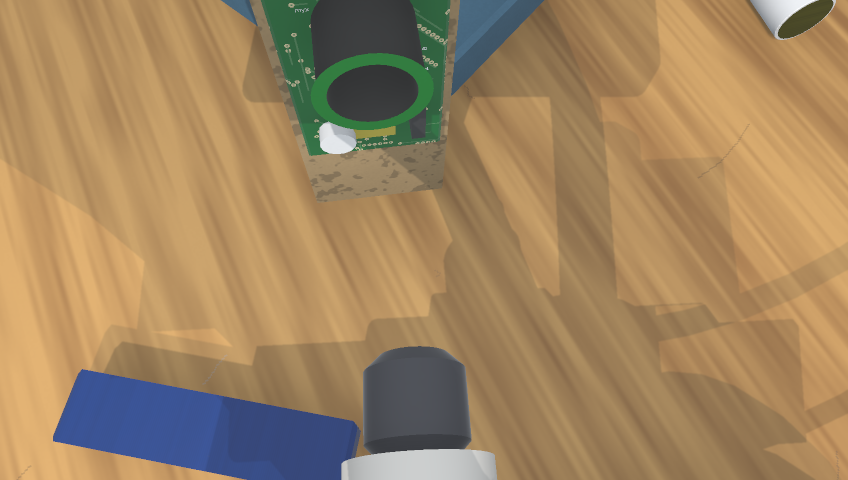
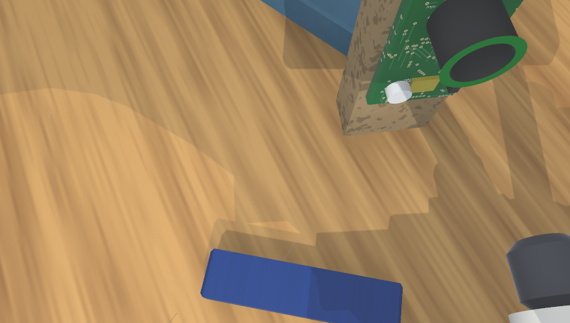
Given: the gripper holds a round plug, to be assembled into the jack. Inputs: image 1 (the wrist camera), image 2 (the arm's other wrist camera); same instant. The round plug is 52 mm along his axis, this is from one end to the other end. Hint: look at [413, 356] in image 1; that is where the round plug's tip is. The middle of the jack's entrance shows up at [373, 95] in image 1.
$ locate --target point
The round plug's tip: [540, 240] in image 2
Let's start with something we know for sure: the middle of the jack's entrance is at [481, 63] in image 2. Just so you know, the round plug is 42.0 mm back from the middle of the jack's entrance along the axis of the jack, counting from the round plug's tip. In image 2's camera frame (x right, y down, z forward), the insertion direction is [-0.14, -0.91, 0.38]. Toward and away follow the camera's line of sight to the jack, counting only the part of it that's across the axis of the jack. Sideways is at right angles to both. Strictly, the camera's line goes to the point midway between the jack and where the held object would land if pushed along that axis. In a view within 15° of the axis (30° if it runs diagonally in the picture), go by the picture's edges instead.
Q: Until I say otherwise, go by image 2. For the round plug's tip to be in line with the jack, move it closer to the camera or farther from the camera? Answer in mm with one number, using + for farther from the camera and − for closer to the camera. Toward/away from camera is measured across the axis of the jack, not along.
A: -4.5
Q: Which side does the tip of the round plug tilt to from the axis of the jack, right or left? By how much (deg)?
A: 2 degrees right
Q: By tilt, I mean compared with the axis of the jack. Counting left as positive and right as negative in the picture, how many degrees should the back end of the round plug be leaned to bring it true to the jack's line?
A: -2°
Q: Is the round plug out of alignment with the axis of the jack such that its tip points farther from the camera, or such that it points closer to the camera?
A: Farther
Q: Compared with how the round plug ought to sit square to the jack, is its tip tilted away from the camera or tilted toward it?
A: Away from the camera
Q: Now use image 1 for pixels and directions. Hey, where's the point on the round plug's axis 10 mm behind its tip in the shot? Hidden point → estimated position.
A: [417, 429]
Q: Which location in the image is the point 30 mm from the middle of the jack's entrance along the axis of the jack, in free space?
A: [395, 268]
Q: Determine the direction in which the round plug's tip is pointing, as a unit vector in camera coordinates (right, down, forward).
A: [-0.05, -0.89, 0.46]
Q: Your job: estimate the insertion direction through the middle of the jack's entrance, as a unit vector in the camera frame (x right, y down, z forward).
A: [-0.14, -0.91, 0.38]
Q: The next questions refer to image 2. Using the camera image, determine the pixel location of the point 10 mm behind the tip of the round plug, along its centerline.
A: [557, 288]
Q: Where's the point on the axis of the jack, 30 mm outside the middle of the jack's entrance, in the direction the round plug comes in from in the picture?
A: [527, 180]
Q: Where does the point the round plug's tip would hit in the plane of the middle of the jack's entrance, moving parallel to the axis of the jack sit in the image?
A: [476, 75]
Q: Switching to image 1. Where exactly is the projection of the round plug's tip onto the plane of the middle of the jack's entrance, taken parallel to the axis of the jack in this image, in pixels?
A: [380, 111]
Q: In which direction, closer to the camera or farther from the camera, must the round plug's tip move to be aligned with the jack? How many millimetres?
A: 4.8 mm closer
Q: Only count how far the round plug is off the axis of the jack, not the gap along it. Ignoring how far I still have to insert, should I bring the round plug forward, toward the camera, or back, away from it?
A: I should bring it forward.
